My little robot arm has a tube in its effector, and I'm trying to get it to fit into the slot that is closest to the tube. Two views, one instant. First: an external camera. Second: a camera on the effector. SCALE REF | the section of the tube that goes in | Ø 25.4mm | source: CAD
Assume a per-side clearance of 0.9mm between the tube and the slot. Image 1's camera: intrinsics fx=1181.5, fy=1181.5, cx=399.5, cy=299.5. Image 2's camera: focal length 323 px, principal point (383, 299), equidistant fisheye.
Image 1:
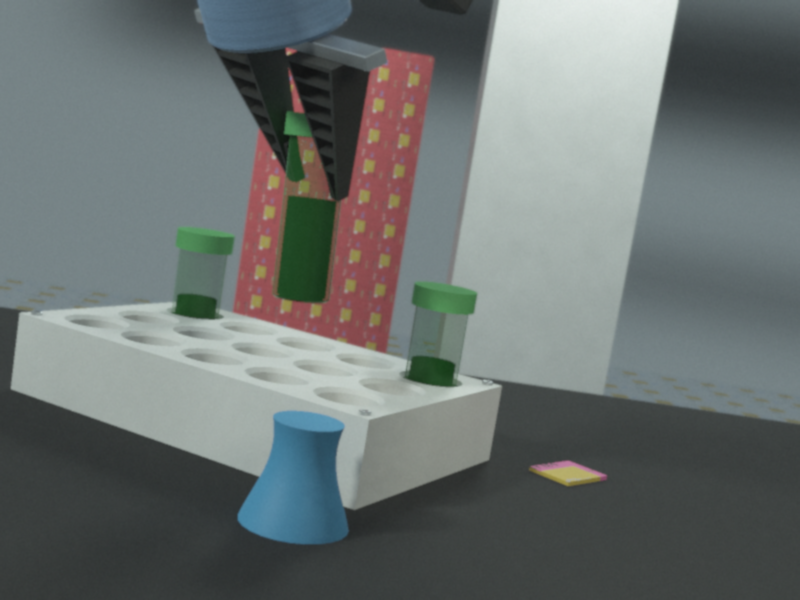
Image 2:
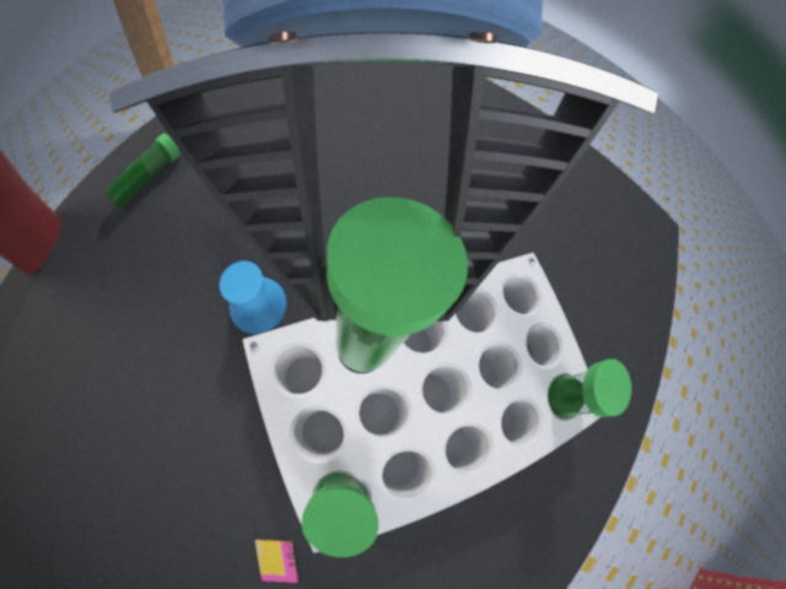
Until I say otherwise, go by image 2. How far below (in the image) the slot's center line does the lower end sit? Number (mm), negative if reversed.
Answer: 5.0
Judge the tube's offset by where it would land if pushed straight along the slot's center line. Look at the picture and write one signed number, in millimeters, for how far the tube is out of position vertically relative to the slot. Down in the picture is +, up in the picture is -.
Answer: +5.0 mm
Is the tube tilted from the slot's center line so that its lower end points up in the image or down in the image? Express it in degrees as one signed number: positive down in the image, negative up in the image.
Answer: 1
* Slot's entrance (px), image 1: (279, 375)
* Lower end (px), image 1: (300, 299)
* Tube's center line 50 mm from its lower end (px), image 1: (313, 186)
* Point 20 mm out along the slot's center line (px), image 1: (286, 331)
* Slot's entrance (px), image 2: (361, 349)
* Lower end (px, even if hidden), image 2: (364, 343)
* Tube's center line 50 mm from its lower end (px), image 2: (379, 304)
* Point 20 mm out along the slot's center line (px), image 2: (363, 341)
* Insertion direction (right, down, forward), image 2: [-0.10, 0.36, 0.93]
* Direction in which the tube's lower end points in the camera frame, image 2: [-0.15, 0.36, 0.92]
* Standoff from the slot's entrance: 35.0 mm
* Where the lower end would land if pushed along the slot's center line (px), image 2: (361, 358)
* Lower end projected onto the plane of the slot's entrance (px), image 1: (289, 375)
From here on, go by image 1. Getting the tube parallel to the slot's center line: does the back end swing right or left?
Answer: Right
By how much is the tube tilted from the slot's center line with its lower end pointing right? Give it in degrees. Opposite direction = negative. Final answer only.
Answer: 2
